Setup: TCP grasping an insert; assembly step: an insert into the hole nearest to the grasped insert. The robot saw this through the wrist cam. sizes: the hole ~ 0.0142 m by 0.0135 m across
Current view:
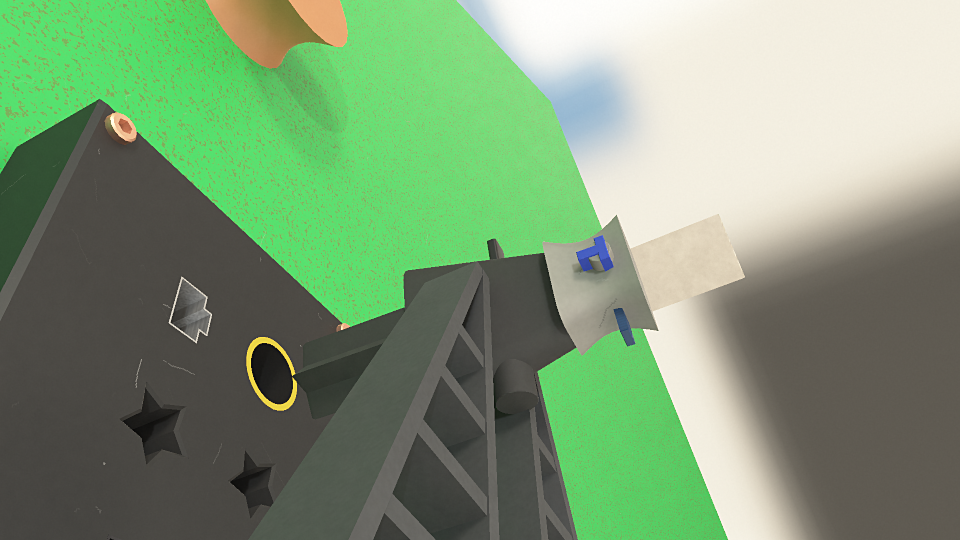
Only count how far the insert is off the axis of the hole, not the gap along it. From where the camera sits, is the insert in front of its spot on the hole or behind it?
behind
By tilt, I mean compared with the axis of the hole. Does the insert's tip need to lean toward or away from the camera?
It needs to lean away from the camera.
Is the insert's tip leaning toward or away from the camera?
It's leaning toward the camera.
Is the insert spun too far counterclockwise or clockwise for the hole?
Counterclockwise
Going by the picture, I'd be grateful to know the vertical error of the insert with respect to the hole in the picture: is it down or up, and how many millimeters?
Down, 3.1 mm
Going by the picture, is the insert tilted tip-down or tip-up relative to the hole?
tip-up
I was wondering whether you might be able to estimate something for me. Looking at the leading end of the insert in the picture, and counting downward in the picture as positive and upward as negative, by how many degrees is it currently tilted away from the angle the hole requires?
-2.1°
